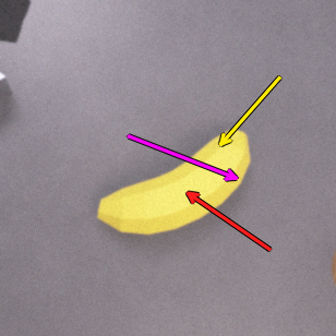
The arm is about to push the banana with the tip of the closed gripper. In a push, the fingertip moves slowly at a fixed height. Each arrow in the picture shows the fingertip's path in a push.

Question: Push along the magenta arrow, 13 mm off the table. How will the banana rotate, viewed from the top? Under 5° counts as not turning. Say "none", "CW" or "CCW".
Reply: CW

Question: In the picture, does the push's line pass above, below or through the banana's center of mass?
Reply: Above it

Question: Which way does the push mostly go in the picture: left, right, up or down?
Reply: right

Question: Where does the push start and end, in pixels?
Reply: From (128, 136) to (235, 178)
